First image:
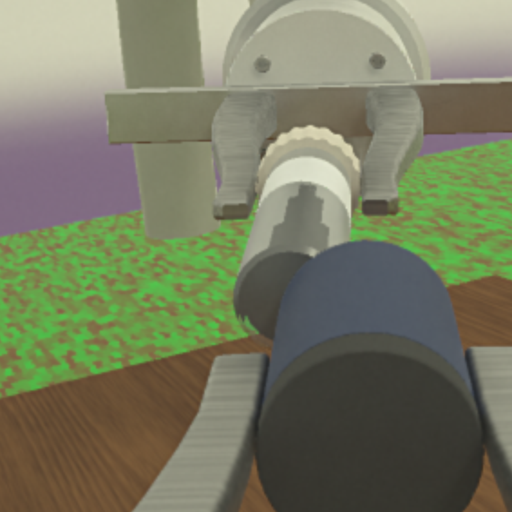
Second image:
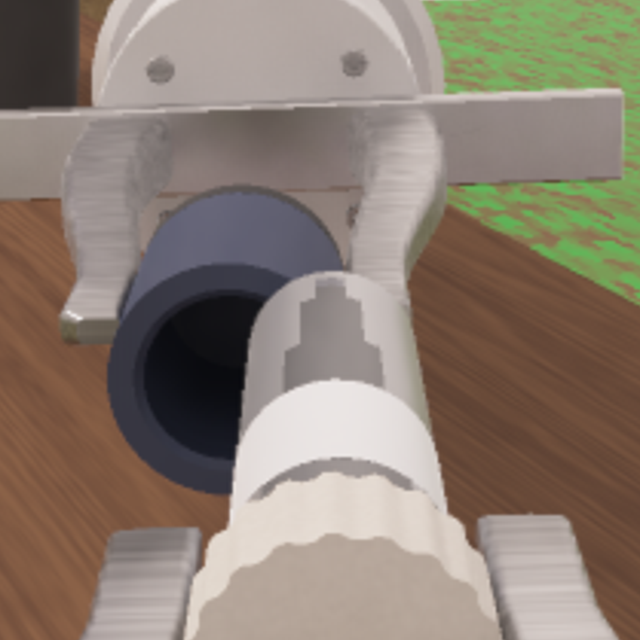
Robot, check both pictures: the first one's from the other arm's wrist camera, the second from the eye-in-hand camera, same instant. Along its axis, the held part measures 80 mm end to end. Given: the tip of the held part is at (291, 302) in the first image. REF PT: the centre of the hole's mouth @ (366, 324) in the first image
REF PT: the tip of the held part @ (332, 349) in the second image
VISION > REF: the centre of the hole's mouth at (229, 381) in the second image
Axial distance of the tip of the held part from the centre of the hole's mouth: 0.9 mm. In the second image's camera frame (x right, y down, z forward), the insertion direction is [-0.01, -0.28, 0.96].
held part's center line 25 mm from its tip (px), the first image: (298, 252)
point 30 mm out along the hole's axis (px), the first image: (364, 262)
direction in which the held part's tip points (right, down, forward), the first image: [0.00, 0.27, -0.96]
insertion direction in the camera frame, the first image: [0.00, 0.27, -0.96]
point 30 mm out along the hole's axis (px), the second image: (216, 477)
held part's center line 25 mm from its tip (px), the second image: (335, 423)
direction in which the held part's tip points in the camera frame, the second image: [-0.01, -0.28, 0.96]
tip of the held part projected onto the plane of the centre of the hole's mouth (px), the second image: (332, 346)
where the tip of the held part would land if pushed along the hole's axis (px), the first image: (290, 304)
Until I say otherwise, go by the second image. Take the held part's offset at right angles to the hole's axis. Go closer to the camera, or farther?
Farther.
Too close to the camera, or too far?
Too close.
